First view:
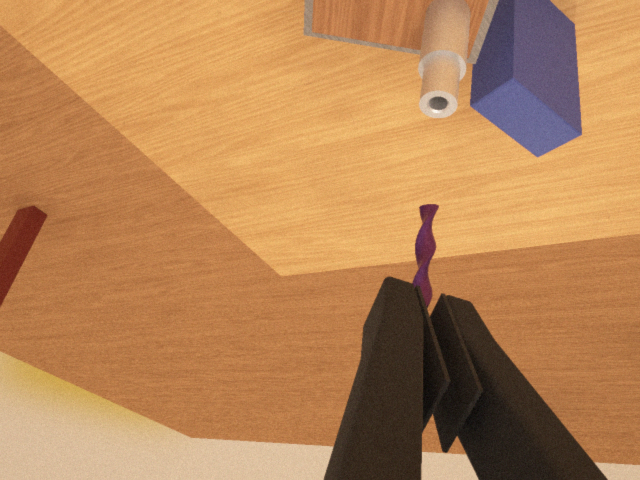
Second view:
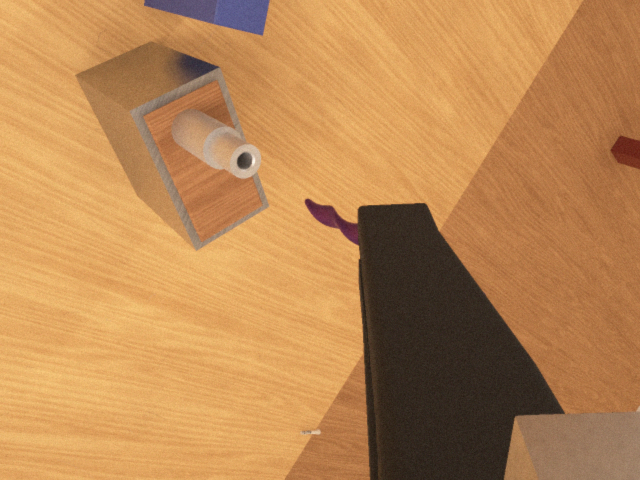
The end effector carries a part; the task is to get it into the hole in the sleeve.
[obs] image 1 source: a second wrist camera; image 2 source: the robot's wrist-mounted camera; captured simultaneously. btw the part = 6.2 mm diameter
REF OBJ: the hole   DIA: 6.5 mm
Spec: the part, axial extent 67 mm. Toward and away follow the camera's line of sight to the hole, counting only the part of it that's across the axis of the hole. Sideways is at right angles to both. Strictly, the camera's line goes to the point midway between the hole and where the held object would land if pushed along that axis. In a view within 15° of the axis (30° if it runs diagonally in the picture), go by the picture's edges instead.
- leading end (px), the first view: [429, 206]
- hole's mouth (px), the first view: [438, 104]
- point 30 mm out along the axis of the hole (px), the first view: [430, 172]
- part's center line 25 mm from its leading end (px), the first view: [422, 279]
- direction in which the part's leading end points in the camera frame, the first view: [0.17, -0.84, 0.52]
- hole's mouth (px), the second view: [245, 161]
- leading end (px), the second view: [310, 204]
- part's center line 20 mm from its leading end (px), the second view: [350, 228]
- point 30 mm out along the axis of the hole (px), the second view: [290, 187]
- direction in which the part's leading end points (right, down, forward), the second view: [-0.57, -0.38, 0.73]
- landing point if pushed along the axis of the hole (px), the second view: [241, 163]
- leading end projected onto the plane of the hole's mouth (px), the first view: [440, 101]

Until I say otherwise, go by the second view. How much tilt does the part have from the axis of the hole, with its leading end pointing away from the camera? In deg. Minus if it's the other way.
1

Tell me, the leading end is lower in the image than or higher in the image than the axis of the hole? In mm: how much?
lower, 1.3 mm

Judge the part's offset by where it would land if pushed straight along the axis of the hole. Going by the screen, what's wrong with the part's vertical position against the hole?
It's low

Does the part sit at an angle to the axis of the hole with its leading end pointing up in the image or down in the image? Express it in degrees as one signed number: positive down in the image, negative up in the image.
0

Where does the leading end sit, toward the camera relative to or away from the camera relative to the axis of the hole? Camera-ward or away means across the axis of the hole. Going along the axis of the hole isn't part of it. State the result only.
toward

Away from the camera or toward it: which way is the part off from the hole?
toward

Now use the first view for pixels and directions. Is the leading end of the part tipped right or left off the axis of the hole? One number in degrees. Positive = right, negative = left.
-1
